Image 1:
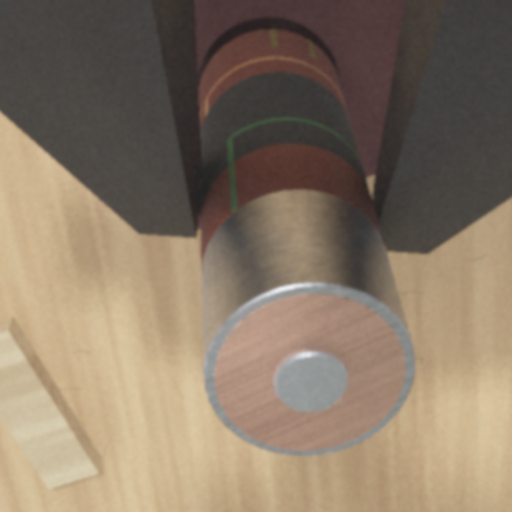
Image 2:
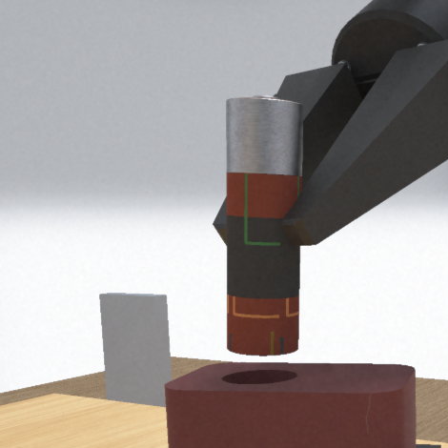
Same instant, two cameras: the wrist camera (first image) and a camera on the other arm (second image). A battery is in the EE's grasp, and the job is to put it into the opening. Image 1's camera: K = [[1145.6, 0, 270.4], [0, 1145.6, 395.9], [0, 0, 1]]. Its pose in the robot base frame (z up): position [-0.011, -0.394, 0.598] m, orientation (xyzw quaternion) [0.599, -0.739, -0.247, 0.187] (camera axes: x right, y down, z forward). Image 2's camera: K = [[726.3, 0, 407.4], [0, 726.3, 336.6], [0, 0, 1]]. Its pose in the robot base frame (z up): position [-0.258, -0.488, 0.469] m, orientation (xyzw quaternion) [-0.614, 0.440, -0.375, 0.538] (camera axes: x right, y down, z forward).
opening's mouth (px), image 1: (269,89)
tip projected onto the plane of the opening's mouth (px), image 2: (264,375)
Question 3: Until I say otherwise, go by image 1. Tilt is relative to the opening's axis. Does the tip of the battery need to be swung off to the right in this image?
Yes.
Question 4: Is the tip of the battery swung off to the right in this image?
No.
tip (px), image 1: (269,99)
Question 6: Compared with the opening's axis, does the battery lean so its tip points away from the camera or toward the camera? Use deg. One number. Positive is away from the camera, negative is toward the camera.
-1
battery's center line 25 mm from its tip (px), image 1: (280,174)
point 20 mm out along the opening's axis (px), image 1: (266,142)
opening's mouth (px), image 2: (260,376)
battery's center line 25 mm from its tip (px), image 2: (263,264)
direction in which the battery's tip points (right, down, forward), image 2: [-0.05, 0.98, 0.19]
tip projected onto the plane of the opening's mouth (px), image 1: (270,79)
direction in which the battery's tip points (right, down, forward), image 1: [-0.06, -0.60, 0.80]
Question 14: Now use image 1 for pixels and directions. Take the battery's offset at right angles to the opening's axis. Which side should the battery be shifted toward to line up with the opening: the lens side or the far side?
the far side
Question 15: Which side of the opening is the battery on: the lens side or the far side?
the lens side
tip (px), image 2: (262,349)
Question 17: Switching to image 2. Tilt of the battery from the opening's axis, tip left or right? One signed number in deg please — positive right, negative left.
-3
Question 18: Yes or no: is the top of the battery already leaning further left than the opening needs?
no
